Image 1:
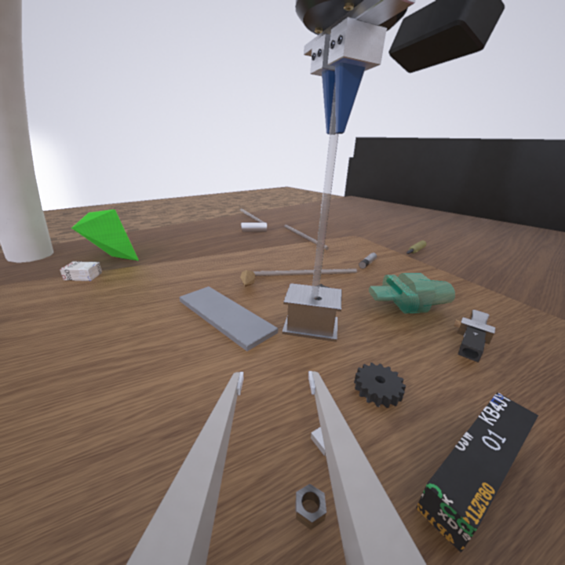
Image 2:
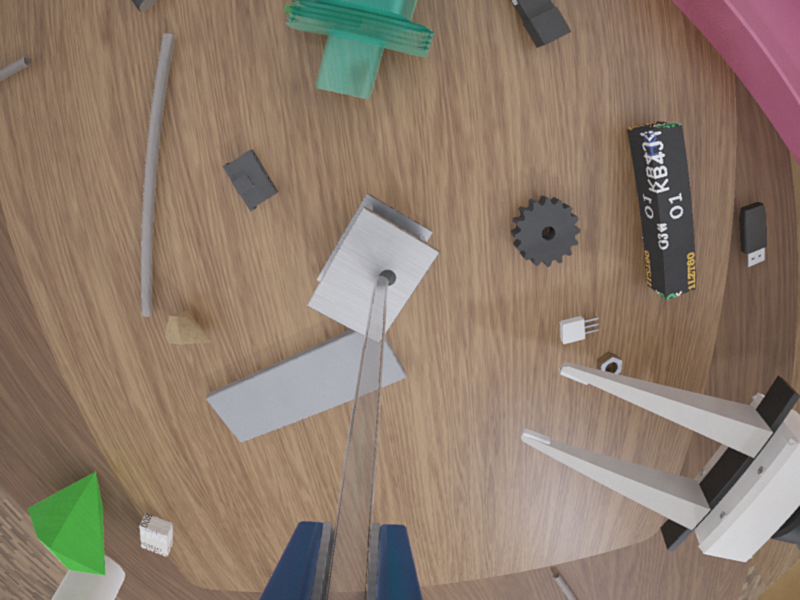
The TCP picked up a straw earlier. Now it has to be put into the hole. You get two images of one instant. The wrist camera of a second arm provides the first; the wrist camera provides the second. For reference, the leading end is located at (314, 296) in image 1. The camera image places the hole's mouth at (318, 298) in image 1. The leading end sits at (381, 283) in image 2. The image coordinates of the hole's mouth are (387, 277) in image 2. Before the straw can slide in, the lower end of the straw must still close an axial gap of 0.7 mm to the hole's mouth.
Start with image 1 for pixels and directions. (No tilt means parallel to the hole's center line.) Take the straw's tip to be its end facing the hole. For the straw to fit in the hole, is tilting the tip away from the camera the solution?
Yes
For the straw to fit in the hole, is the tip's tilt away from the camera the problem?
No
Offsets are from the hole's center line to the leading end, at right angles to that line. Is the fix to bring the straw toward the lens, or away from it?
Toward the lens, 1 mm.
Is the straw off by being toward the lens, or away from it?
Away from the lens, 1 mm.
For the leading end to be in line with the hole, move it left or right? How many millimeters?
3 mm right
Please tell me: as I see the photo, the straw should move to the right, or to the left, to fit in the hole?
To the right
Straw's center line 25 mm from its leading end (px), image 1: (317, 268)
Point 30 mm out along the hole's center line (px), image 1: (321, 265)
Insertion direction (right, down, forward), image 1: [-0.03, 0.90, 0.44]
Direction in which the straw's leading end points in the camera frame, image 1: [-0.06, 0.91, 0.40]
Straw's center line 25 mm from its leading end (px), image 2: (378, 306)
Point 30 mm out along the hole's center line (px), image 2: (388, 309)
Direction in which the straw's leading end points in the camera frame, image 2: [0.00, -0.36, 0.93]
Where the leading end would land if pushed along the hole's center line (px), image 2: (381, 282)
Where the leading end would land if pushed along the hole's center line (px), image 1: (314, 297)
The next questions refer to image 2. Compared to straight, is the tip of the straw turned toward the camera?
No
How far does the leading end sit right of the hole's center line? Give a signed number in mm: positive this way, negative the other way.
-3
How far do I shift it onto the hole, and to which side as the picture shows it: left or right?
3 mm to the right
